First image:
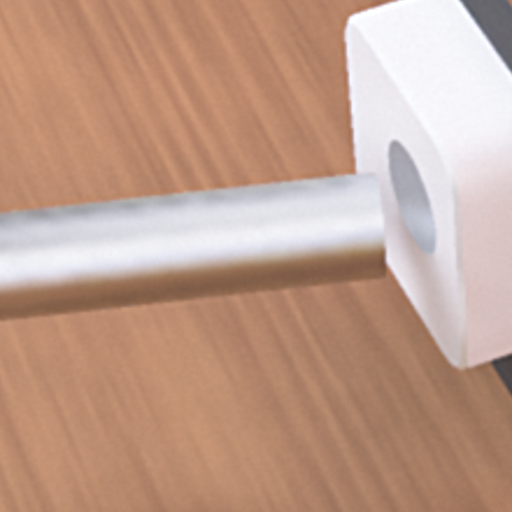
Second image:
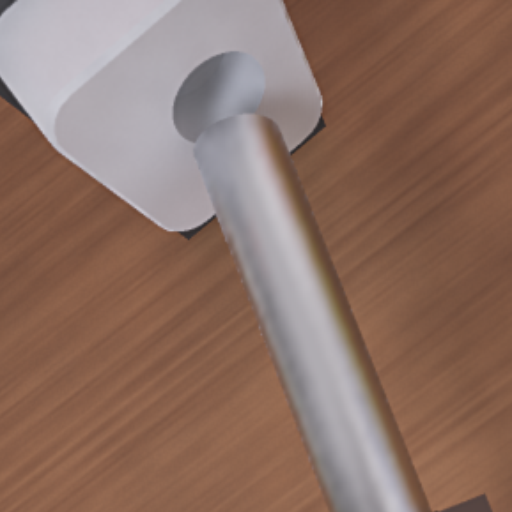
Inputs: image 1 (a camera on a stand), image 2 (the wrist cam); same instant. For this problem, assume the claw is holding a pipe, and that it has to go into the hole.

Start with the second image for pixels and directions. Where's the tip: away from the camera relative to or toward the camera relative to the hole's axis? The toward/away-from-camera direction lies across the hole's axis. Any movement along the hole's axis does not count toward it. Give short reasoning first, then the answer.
The second image: tip at (238, 145), hole at (220, 100)
The first image: tip at (380, 225), hole at (411, 197)
Let g be the gap along the axis, d the offset away from the second image's camera, and s the offset to the right in the second image
s ≈ -2.6 mm
In the second image it looks 7.6 mm out along the axis: 0.8 g + 0.6 d + 0.01 s = 7.6
In the first image it looks 2.6 mm across the axis (down is positive): 0.72 d + 0.69 s = 2.6
Solving: g = 5.0 mm, d = 6.1 mm
Answer: Away
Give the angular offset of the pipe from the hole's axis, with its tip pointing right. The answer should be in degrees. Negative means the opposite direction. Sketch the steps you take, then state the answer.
Tip at (238, 145)
50 mm back along its center line: (330, 382)
If it were straight, that would be at (397, 344)
The difference has a component of 75.3 px left
At about 5.4 px/mm, that's 75.3 / 5.4 = 13.9 mm
Its rear end leans asin(13.9 / 50) = 16° that way, so its tip points right
Answer: 16
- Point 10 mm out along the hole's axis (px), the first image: (354, 216)
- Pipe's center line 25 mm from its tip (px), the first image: (226, 242)
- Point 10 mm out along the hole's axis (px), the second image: (252, 140)
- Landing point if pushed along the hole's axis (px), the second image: (223, 127)
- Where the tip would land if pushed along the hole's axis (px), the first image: (407, 215)
